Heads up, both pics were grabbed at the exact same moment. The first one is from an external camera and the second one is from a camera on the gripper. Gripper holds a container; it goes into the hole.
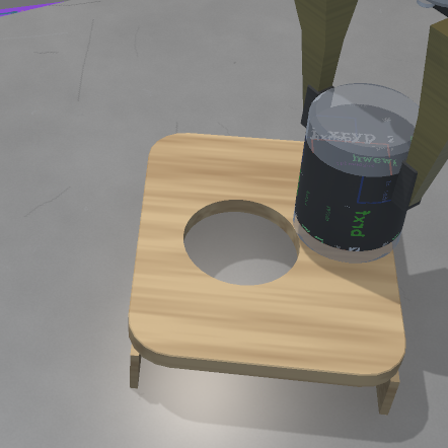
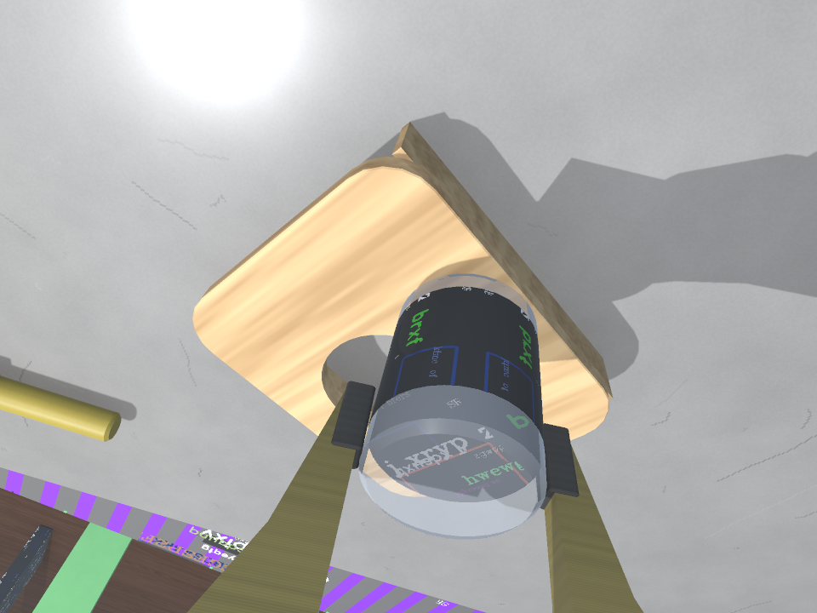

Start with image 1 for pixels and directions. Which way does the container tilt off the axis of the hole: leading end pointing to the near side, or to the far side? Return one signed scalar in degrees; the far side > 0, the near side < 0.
-1
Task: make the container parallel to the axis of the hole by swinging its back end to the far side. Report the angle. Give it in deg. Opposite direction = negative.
-1
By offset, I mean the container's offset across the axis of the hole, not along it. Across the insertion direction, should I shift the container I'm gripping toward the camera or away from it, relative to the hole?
I should shift it toward the camera.
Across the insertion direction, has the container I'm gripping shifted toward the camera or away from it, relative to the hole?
It has shifted away from the camera.
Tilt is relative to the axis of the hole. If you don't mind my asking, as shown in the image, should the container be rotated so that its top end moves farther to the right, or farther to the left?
Its top end should move 2° farther to the right.
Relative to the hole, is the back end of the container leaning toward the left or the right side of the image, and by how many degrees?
Toward the left side, 2 degrees
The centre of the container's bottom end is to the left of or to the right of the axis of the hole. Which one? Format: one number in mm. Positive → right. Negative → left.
+36
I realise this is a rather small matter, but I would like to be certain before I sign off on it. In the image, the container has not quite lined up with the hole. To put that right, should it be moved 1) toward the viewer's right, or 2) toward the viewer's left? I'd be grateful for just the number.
2
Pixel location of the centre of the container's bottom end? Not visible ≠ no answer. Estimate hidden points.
(345, 228)
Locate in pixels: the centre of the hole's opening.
(241, 240)
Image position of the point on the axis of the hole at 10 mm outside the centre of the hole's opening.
(243, 222)
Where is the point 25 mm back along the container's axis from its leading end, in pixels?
(355, 178)
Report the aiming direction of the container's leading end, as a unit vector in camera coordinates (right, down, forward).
[0.04, 0.75, 0.66]
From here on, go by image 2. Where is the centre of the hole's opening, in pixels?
(386, 385)
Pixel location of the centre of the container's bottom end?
(466, 327)
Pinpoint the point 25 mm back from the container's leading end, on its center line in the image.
(460, 390)
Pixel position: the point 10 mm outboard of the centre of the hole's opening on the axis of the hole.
(381, 408)
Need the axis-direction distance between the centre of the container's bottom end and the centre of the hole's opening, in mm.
4
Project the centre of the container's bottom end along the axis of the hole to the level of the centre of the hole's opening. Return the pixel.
(467, 318)
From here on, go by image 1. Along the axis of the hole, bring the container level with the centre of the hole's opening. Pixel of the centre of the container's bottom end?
(343, 235)
